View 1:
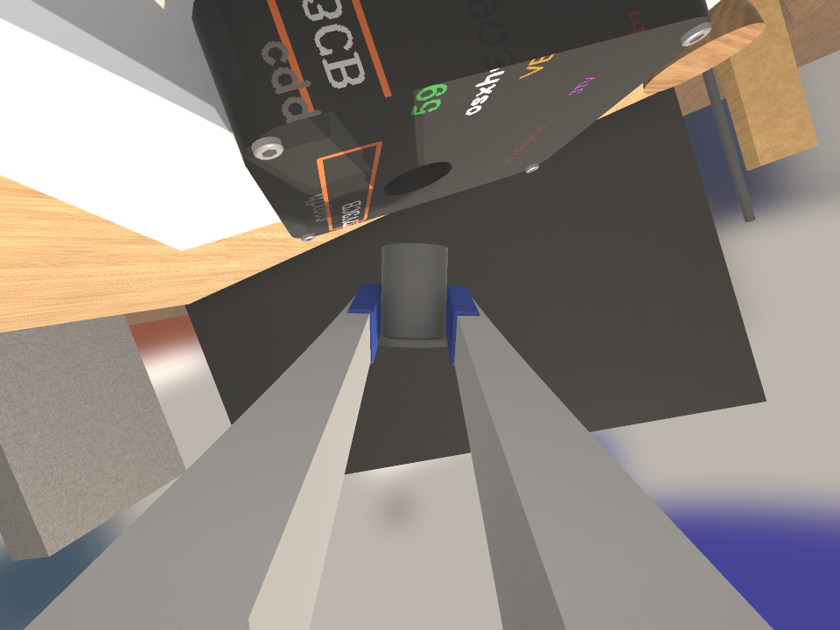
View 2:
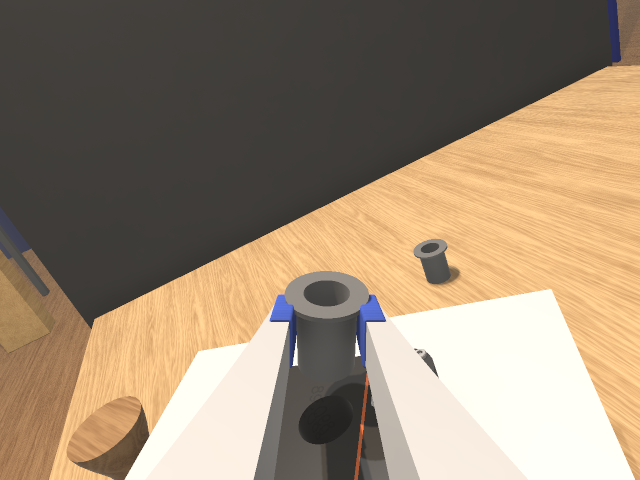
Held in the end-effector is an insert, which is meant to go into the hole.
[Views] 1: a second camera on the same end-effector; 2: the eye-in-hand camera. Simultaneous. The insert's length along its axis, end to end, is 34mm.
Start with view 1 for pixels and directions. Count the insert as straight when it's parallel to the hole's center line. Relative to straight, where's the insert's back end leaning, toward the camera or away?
It's leaning toward the camera.

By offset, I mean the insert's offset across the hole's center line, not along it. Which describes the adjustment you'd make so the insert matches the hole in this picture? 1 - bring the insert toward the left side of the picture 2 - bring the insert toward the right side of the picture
2

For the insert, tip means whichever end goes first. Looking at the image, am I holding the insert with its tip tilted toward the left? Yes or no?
No

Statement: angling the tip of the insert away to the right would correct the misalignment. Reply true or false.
false

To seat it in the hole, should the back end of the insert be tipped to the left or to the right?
right

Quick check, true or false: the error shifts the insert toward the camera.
False

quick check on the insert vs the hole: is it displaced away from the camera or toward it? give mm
away from the camera, 10 mm

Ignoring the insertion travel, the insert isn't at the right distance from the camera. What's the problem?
It's too far from the camera.
